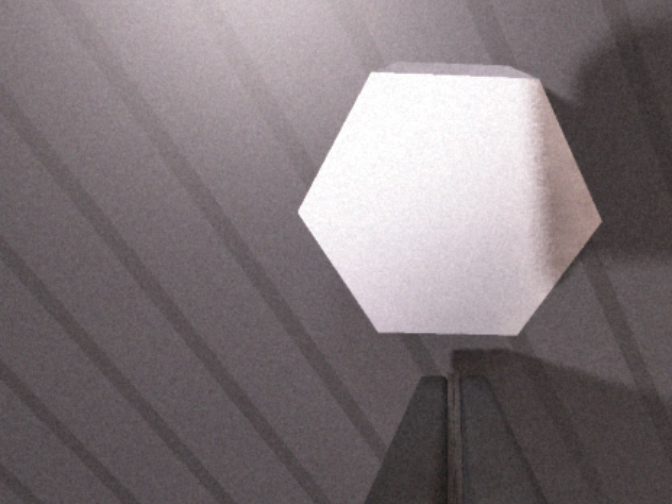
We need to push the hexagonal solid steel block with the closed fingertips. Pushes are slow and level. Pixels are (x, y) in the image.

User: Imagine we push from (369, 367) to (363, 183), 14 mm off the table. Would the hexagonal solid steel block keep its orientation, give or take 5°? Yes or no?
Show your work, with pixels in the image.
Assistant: In the image, it goes mostly up.
The center of mass is at (450, 183). Projected to the push's height, it's at (450, 177).
The push's line passes left of the center of mass.
Pushing up, left of the center of mass, turns it clockwise.
Answer: No
